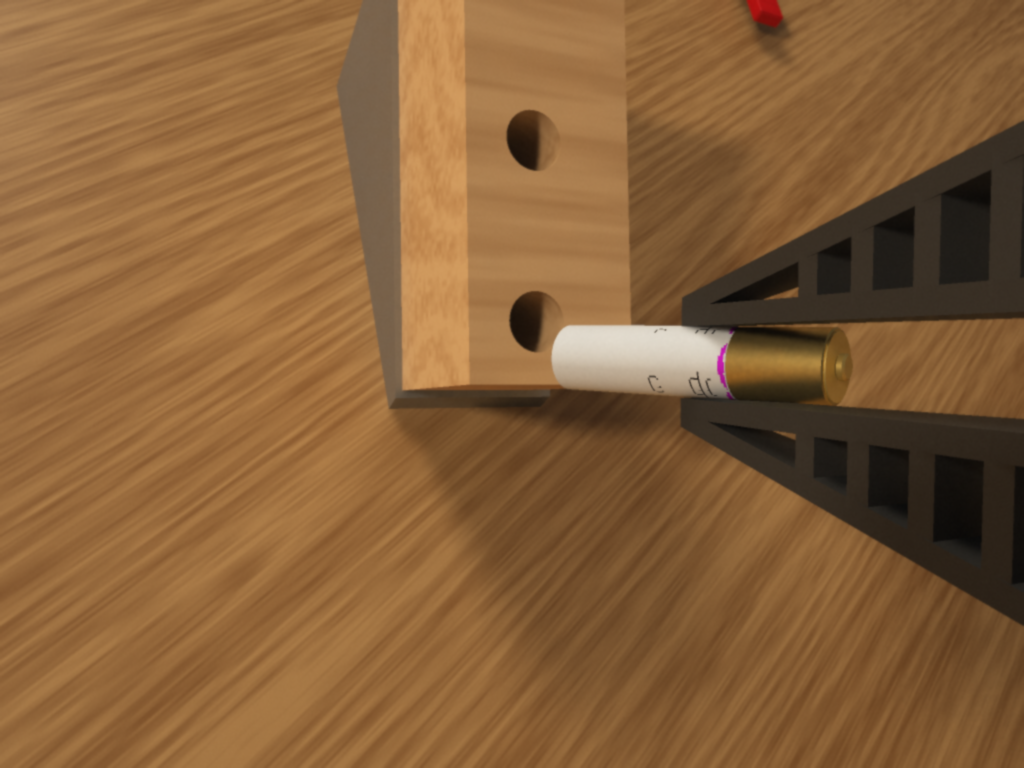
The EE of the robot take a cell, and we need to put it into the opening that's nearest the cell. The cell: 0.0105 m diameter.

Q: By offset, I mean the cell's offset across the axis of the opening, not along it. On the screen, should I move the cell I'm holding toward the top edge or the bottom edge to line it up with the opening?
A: top
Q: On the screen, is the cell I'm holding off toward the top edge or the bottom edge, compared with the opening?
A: bottom
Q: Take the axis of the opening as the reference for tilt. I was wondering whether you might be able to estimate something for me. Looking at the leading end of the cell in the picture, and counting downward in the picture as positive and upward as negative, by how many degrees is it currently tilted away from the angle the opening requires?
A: -9°
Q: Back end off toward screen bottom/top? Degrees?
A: Toward screen bottom, 9°
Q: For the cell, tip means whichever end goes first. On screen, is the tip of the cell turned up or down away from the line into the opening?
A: up
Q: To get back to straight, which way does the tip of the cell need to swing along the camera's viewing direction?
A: Away from the camera
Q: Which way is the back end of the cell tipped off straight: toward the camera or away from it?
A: The back end is tipped away from the camera.
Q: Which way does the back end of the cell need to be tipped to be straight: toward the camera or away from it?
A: The back end needs to be tipped toward the camera.
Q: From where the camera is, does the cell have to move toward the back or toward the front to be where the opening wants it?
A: back
